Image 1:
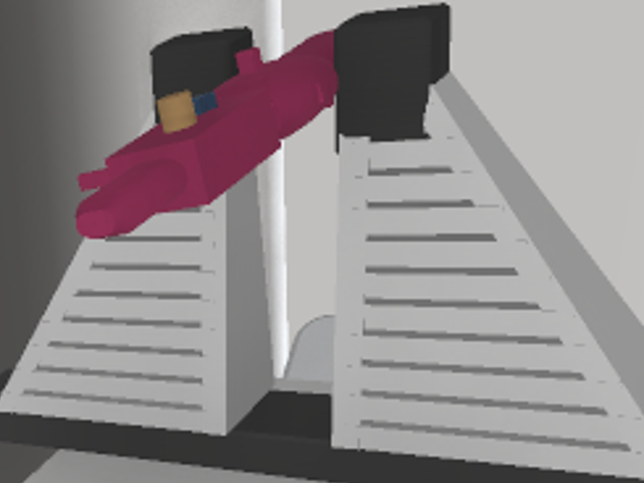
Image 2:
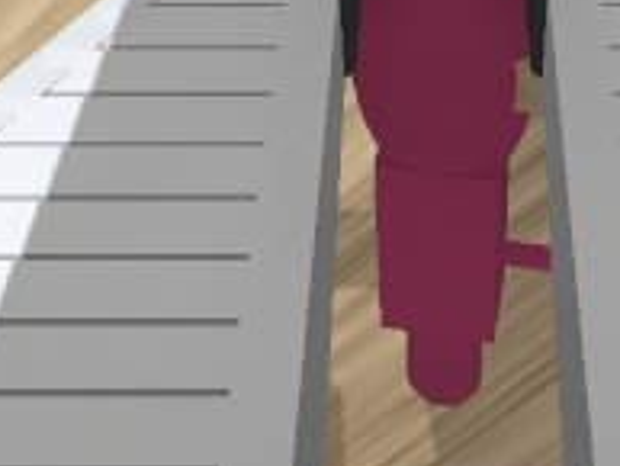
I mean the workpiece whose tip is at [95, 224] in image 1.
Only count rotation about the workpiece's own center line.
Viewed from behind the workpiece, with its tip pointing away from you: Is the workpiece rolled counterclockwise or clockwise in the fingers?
clockwise
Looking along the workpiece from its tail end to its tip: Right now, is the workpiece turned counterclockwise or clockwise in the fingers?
clockwise
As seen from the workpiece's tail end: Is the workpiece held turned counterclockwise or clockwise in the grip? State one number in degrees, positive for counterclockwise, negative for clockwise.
-10
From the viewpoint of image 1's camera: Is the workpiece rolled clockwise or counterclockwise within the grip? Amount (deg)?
counterclockwise, 10 degrees
